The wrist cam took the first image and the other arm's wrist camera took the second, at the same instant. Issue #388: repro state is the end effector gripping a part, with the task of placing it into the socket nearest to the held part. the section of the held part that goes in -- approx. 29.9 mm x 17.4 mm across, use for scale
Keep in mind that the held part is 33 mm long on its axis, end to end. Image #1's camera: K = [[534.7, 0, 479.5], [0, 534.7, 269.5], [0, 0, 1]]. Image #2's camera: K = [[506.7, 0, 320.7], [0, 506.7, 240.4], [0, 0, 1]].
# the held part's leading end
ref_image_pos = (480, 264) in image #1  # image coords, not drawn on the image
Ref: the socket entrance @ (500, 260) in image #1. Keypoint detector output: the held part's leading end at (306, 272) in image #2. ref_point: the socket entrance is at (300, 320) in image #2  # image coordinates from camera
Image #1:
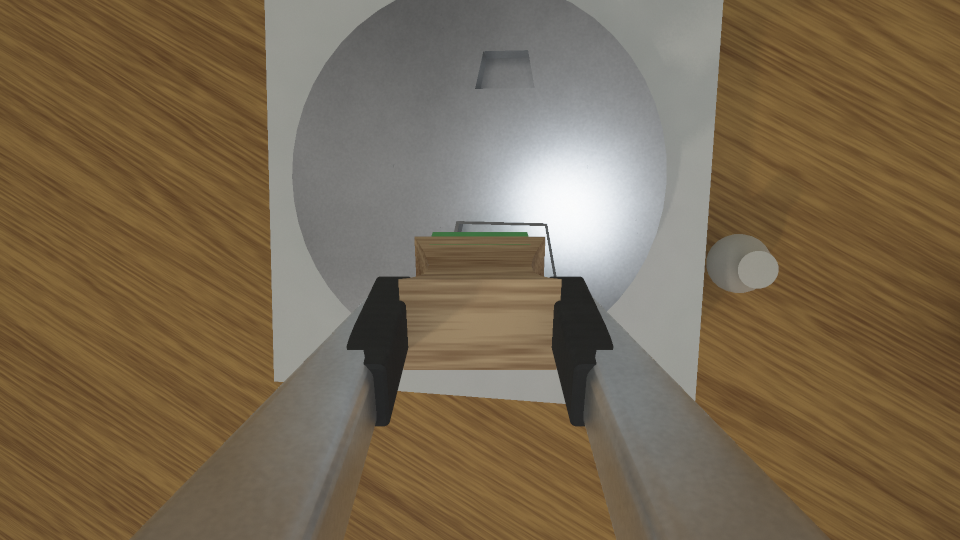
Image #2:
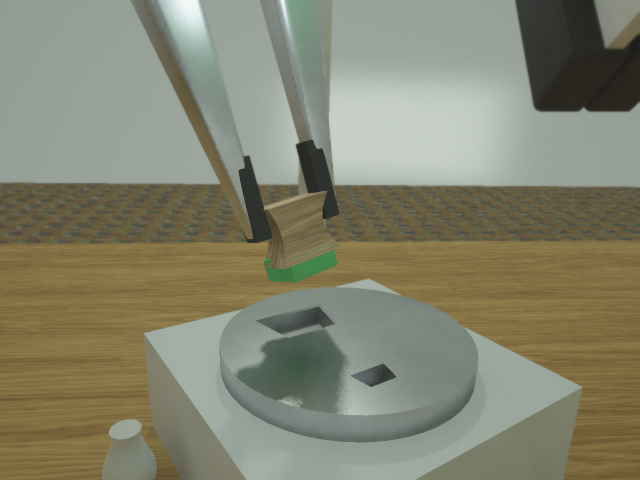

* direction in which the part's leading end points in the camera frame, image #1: [0.00, -0.37, 0.93]
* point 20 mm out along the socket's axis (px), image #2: (301, 280)
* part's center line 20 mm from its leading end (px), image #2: (295, 229)
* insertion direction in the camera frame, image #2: [-0.03, 0.95, 0.30]
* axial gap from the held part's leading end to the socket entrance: 23.7 mm
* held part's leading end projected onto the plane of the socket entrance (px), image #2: (306, 320)
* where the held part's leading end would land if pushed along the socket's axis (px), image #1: (493, 255)
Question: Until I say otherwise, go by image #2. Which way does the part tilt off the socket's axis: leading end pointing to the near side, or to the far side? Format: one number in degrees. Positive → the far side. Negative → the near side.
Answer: -7.6
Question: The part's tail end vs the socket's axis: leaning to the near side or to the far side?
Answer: far side
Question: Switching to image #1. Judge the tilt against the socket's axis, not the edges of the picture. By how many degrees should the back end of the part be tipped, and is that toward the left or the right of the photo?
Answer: 8.9°, toward the left.
